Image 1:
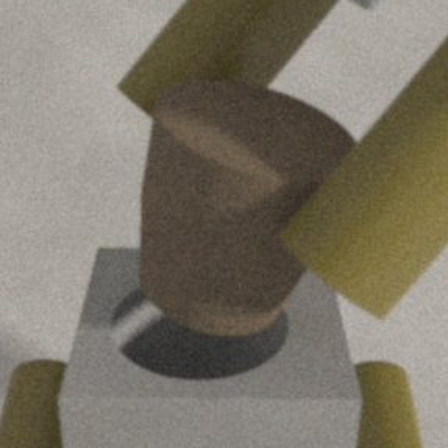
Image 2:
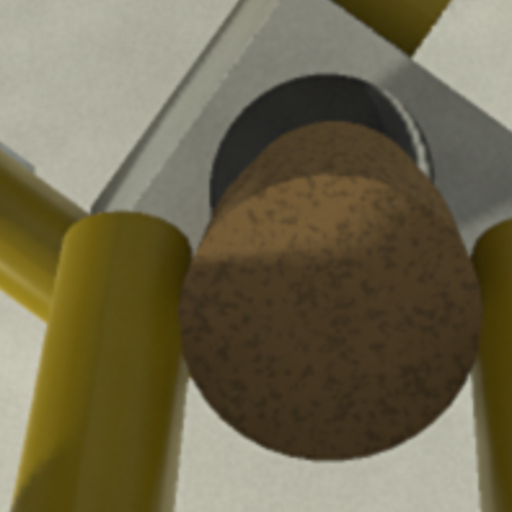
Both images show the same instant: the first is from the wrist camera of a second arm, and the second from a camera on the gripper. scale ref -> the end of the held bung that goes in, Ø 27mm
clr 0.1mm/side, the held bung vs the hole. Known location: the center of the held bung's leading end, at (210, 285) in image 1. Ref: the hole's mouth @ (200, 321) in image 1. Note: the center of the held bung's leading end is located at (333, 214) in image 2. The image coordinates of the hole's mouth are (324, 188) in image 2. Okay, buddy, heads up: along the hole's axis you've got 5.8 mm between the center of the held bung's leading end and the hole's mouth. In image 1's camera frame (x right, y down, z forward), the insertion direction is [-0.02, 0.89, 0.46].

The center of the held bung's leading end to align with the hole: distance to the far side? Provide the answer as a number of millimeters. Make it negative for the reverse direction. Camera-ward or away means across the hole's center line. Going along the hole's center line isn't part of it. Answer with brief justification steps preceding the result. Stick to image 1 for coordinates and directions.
Image 1: leading end at (210, 285), hole at (200, 321)
Image 2: leading end at (333, 214), hole at (324, 188)
Let g be the gap along the axis, d the offset away from image 1's camera, and s the offset to the right in image 1
s ≈ 1.6 mm
In image 1 it looks 5.3 mm out along the axis: 0.81 g + 0.59 d = 5.3
In image 2 it looks 2.8 mm out along the axis: 0.25 g + 0.94 d + 0.21 s = 2.8
Solving: g = 5.7 mm, d = 1.1 mm
Answer: -1.1
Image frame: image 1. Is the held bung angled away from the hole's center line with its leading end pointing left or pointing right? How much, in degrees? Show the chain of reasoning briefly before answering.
Leading end at (210, 285)
20 mm back along its center line: (245, 173)
If it were straight, that would be at (211, 166)
The difference has a component of 33.2 px right
At about 7.17 px/mm, that's 33.2 / 7.17 = 4.6 mm
Its tail end leans asin(4.6 / 20) = 13° that way, so its leading end points left
Answer: 13° left
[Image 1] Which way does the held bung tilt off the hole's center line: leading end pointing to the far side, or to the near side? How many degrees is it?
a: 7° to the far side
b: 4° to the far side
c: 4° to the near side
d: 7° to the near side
b
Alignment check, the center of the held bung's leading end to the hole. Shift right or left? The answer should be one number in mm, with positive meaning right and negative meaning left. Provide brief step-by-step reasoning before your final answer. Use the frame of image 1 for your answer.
Leading end at (210, 285), hole at (200, 321)
Gap along the axis ≈ 5.8 mm
Pushed straight in, it lands at (210, 317)
Its miss has a component of 10.1 px right
Scale that way ≈ 6.5 px/mm
Offset = 10.1 / 6.5 = 1.6 mm
Answer: -1.6
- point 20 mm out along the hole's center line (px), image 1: (200, 206)
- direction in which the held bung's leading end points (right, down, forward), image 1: [-0.26, 0.83, 0.49]
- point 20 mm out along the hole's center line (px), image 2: (357, 223)
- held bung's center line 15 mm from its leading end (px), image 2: (332, 266)
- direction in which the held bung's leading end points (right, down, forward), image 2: [-0.04, -0.15, 0.99]
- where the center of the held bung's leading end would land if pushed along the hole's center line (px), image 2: (324, 204)
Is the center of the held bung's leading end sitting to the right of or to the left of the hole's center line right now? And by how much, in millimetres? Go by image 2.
0.0 mm
